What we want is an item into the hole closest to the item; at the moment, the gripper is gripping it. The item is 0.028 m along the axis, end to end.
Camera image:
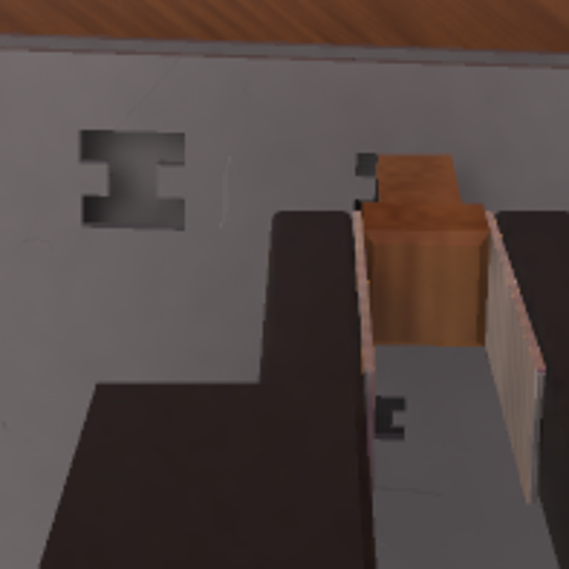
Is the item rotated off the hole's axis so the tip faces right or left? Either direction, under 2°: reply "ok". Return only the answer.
ok
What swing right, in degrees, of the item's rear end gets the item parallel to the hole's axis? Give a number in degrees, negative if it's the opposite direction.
1.0
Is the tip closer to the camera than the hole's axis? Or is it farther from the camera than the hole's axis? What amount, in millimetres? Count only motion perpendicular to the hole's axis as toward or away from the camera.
closer, 2.1 mm
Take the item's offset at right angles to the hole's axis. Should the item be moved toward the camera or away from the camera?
away from the camera
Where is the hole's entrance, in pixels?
[392, 189]
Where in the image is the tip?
[413, 189]
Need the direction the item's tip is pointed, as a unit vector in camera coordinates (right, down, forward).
[0.04, -0.26, 0.96]
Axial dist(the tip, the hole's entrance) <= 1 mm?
no
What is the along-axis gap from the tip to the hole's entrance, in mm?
5.9 mm
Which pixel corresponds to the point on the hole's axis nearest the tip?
[394, 208]
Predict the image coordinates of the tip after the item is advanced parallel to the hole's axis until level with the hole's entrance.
[410, 170]
